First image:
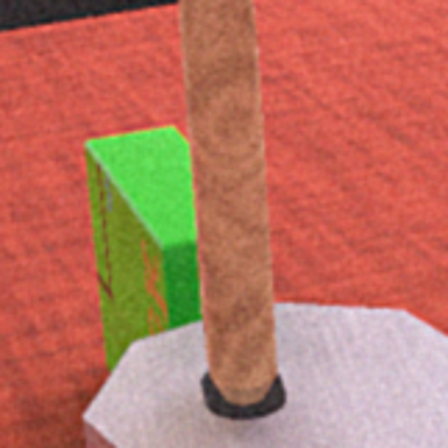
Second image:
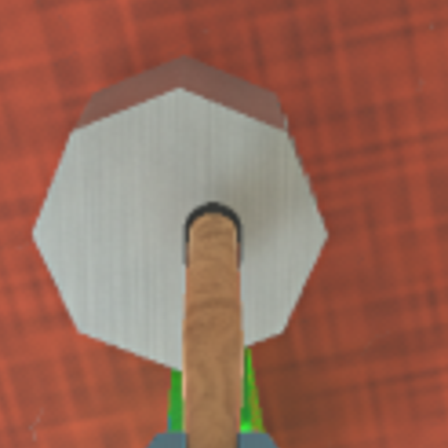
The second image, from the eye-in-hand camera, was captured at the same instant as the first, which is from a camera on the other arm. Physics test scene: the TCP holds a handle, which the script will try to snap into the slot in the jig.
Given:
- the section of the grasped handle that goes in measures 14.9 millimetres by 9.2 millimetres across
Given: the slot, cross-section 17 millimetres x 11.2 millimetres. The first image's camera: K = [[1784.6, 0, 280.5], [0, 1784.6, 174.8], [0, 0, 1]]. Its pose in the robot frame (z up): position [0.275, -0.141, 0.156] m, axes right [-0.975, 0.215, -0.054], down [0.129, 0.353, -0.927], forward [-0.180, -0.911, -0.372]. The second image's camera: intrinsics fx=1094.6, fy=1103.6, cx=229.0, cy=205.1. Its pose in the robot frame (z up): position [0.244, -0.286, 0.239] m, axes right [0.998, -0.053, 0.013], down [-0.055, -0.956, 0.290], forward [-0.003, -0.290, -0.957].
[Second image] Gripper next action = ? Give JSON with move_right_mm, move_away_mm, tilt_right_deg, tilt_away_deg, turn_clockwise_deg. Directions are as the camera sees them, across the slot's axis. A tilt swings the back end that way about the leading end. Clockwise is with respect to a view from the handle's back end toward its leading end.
{"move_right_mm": 0.0, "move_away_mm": 0.0, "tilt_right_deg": 0, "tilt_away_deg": 0, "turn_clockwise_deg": 0}
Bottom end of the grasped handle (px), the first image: (243, 388)
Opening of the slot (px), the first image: (243, 389)
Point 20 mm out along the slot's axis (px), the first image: (234, 257)
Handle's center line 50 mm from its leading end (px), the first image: (218, 41)
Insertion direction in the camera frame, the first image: [0.05, 0.93, 0.37]
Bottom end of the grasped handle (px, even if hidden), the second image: (213, 244)
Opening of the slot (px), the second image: (213, 244)
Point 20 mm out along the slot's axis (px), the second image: (212, 281)
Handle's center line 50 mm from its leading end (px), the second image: (212, 353)
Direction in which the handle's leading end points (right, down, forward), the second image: [-0.01, -0.29, 0.96]
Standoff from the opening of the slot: 0.2 mm
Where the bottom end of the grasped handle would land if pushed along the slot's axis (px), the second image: (213, 244)
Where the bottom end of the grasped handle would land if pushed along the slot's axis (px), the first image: (243, 389)
